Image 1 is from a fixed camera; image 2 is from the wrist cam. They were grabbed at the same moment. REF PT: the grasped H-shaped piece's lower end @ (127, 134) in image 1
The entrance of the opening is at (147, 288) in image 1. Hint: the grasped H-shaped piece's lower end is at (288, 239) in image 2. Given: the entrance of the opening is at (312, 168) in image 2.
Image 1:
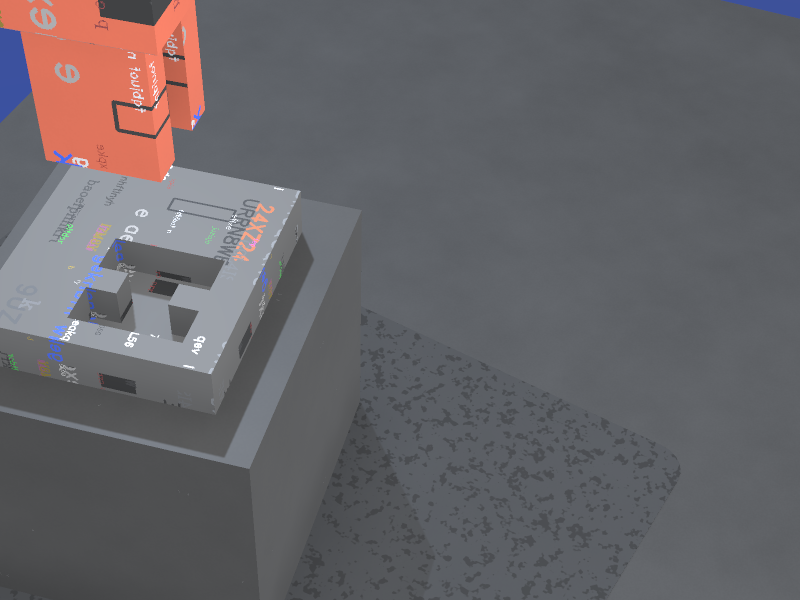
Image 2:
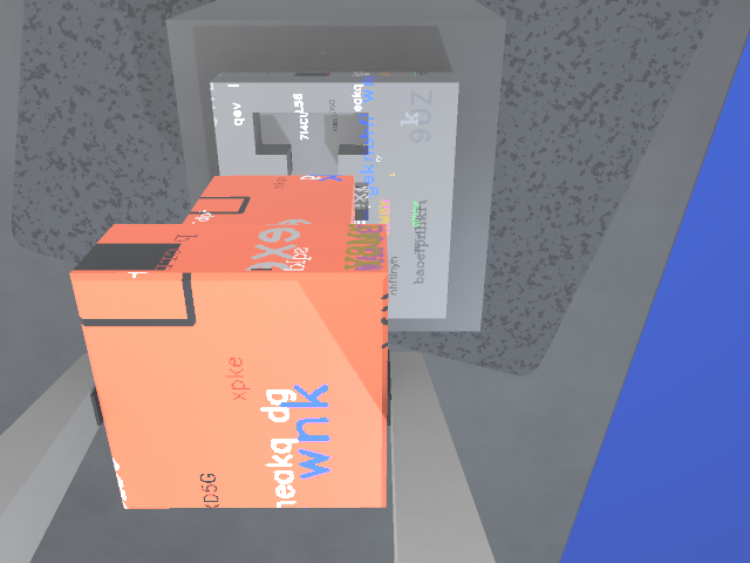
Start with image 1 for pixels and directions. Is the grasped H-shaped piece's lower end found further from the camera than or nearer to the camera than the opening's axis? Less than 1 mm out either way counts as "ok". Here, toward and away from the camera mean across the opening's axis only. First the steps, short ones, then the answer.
Image 1: leading end at (127, 134), opening at (147, 288)
Image 2: leading end at (288, 239), opening at (312, 168)
Let g be the gap along the axis, d the offset away from image 1's camera, and s the offset to the right in image 1
s ≈ 0.4 mm
In image 1 it looks 50.6 mm out along the axis: 0.72 g + 0.7 d = 50.6
In image 2 it looks -1.4 mm across the axis (right is positive): 0.7 d - 0.71 s = -1.4
Solving: g = 71.8 mm, d = -1.6 mm
Answer: nearer

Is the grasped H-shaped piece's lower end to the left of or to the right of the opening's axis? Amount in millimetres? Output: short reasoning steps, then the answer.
Leading end at (127, 134), opening at (147, 288)
Gap along the axis ≈ 72.0 mm
Pushed straight in, it lands at (149, 291)
Its miss has a component of 1.1 px to the right
Scale that way ≈ 2.81 px/mm
Offset = 1.1 / 2.81 = 0.4 mm
Answer: 0.4 mm right
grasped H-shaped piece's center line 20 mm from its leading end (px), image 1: (120, 84)
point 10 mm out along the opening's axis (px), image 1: (145, 268)
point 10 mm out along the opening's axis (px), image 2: (310, 176)
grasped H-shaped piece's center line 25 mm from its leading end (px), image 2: (277, 278)
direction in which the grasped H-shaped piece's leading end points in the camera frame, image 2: [0.00, -0.45, 0.89]
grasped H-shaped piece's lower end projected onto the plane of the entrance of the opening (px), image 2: (309, 165)

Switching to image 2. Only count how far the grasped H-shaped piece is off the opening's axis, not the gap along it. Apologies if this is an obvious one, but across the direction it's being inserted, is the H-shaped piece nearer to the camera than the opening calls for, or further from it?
nearer

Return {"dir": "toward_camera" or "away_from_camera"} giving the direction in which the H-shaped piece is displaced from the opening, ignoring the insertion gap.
{"dir": "toward_camera"}
